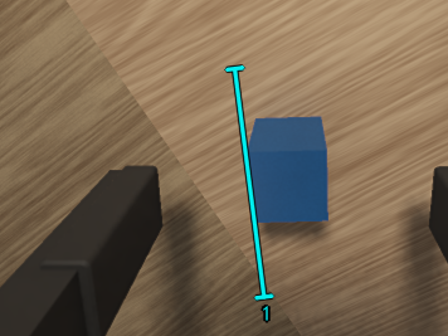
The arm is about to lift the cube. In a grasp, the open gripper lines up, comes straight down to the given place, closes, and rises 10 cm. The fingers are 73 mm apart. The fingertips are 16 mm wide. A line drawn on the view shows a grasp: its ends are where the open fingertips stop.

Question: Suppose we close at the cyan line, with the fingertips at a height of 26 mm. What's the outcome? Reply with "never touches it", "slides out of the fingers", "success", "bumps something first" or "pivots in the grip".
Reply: never touches it
